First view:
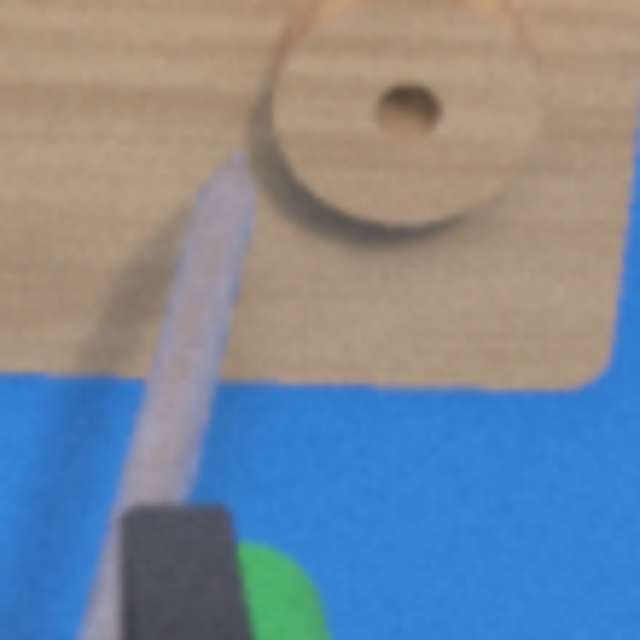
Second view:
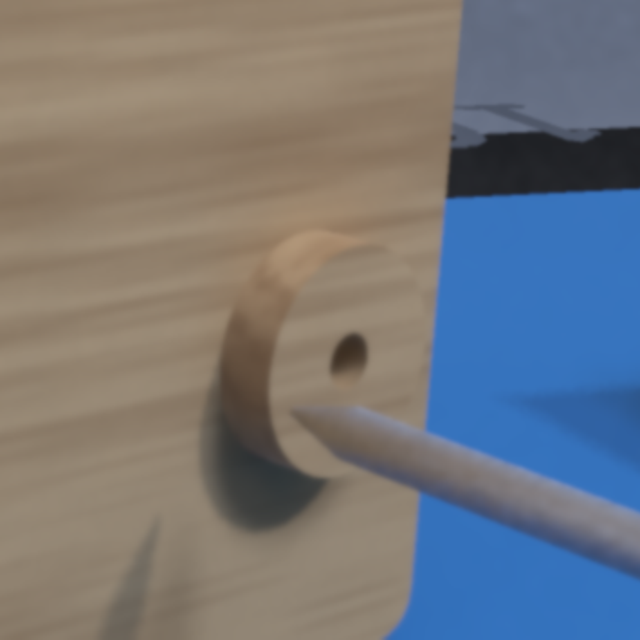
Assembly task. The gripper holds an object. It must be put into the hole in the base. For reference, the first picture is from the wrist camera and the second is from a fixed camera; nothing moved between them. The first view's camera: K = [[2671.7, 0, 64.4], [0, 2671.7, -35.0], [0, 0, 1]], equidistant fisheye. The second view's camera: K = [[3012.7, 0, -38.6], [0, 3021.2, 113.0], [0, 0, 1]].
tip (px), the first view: (238, 152)
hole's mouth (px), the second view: (349, 361)
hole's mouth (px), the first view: (407, 112)
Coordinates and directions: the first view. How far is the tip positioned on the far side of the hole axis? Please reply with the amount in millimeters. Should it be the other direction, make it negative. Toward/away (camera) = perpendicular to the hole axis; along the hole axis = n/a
0.4
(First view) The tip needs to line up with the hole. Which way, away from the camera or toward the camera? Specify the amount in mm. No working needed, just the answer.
0.4 mm toward
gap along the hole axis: 4.1 mm
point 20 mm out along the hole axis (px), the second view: (579, 433)
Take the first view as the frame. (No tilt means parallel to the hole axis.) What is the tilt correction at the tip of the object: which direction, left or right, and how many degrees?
Left, 6°
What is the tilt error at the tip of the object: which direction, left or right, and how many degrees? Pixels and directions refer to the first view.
Right, 6°
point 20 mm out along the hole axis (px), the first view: (418, 294)
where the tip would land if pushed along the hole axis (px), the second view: (248, 396)
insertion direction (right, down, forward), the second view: [-0.68, -0.18, 0.71]
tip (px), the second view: (292, 411)
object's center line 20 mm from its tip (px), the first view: (192, 339)
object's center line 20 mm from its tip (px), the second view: (509, 495)
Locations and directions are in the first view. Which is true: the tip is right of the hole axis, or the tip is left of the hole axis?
left
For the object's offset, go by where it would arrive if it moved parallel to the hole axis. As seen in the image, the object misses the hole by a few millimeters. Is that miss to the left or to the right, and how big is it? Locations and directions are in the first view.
To the left, 10.7 mm
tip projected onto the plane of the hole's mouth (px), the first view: (239, 118)
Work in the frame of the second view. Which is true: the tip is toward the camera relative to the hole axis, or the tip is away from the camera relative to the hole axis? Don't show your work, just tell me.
toward
